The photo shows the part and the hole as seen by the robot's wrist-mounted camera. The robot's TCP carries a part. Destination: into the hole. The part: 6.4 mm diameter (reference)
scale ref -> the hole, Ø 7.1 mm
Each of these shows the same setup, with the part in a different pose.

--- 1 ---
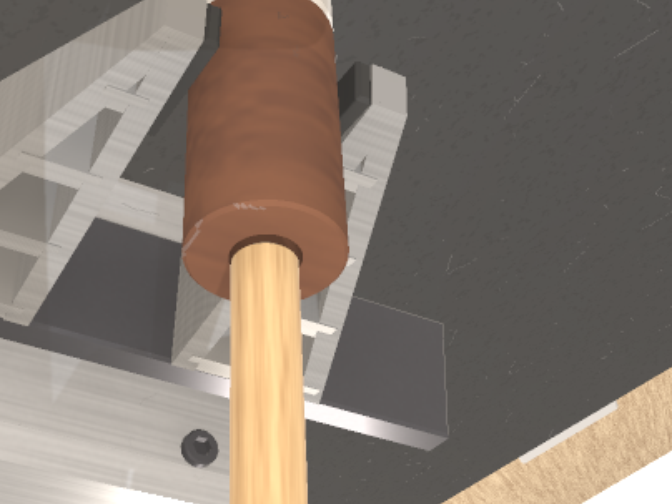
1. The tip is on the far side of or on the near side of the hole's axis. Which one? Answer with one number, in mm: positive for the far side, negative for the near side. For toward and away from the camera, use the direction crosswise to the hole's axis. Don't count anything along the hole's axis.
-0.1

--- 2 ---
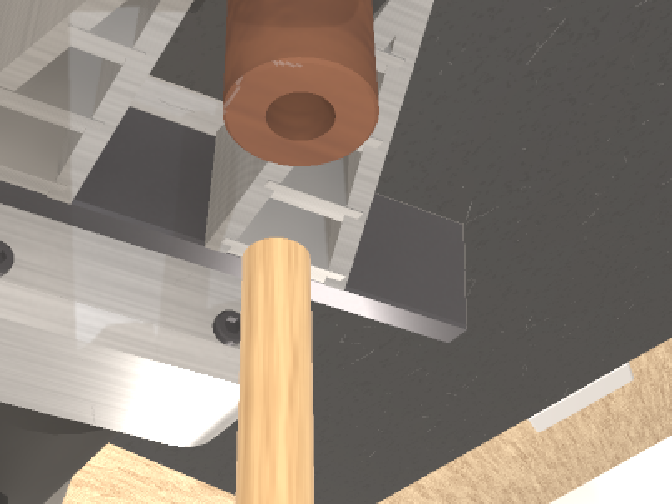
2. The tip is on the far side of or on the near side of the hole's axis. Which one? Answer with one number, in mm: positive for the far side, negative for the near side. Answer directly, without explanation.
1.9

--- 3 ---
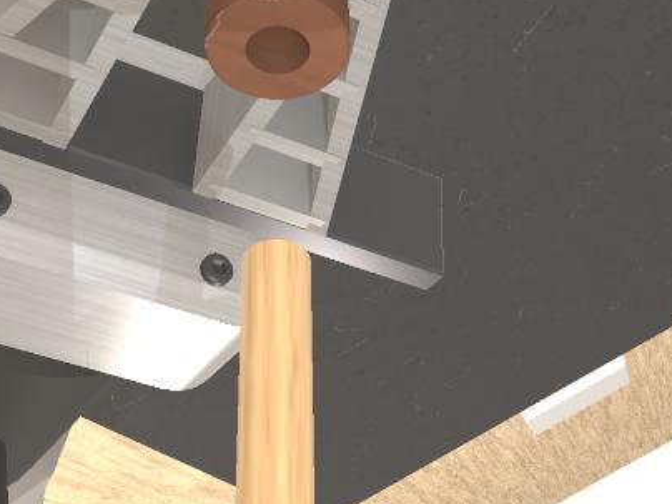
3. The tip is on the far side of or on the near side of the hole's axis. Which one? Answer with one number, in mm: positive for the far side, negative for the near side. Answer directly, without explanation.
0.0

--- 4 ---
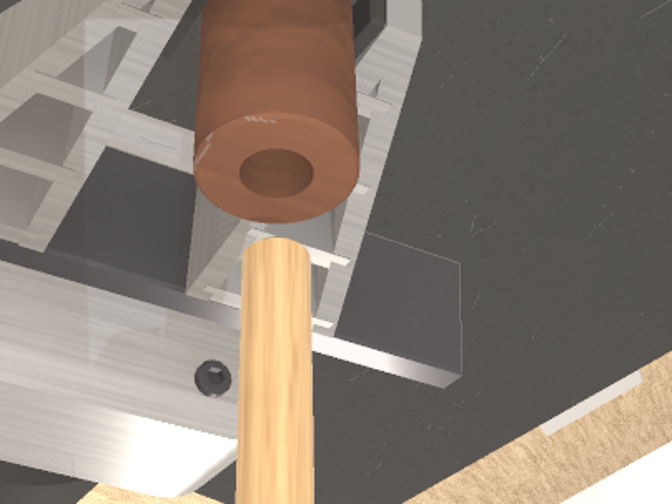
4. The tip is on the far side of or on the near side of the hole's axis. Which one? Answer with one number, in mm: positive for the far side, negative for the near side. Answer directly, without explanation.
4.3

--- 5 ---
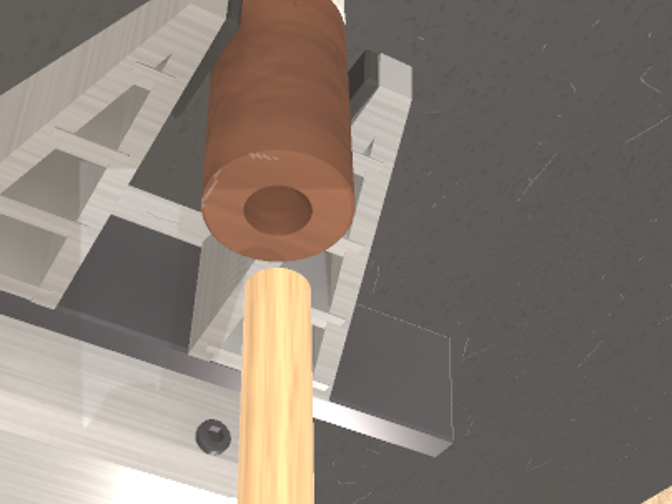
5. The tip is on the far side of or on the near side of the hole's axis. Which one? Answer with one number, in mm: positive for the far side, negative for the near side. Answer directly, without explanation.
0.0

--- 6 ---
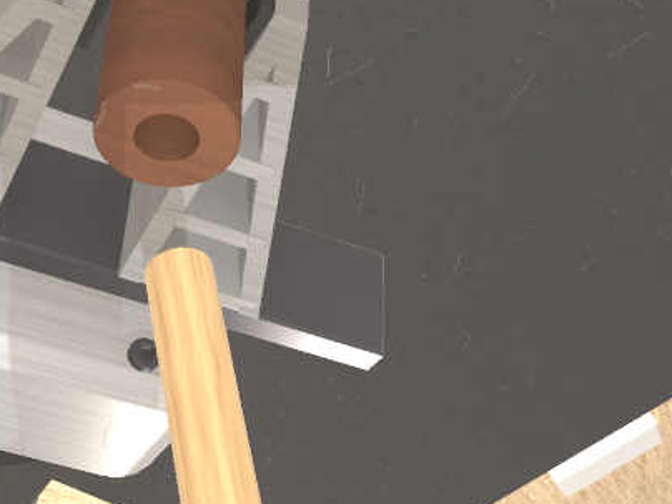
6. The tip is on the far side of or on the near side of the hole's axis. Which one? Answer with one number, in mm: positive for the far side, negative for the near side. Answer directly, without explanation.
-3.4

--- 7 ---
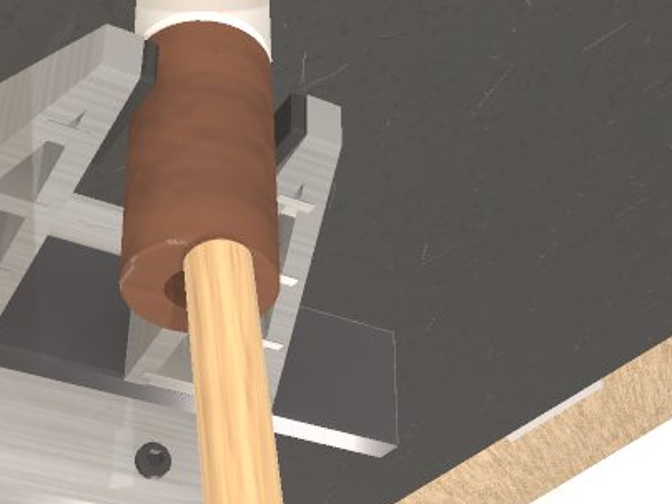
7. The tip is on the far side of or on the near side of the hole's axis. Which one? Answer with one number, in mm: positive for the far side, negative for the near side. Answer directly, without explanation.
-6.5

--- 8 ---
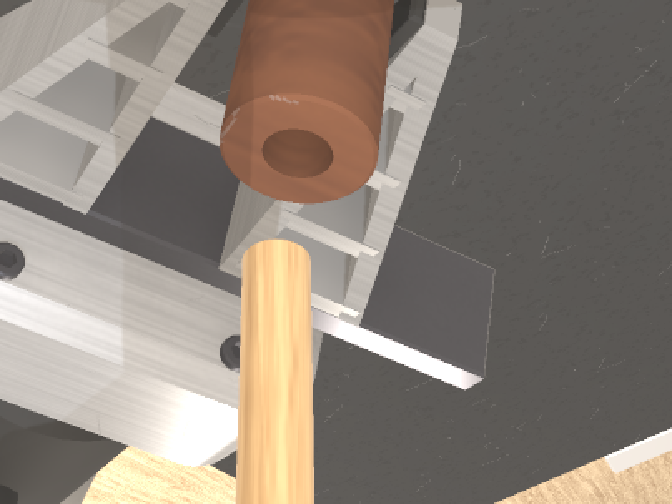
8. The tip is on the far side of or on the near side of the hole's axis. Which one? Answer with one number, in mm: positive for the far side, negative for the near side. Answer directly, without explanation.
1.8
